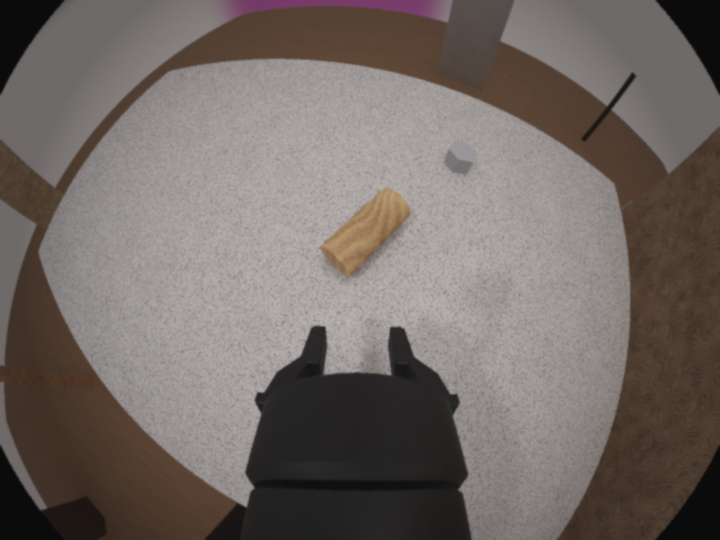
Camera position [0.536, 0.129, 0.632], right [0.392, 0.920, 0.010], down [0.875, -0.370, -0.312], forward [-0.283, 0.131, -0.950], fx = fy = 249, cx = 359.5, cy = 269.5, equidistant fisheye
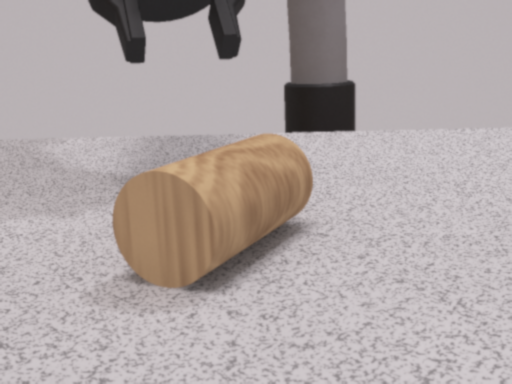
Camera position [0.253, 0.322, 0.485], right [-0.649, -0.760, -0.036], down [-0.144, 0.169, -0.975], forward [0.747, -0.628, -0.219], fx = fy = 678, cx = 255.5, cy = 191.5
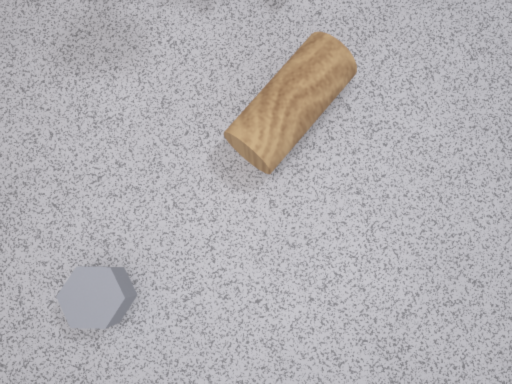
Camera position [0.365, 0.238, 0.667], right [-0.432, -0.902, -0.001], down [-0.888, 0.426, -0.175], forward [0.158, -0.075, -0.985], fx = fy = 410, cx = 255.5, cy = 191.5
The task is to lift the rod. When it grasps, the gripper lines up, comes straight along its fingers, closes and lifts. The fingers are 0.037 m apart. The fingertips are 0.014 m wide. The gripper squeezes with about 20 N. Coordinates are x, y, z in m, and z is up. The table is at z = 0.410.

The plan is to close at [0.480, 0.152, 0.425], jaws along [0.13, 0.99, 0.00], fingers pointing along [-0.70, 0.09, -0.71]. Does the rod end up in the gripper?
No
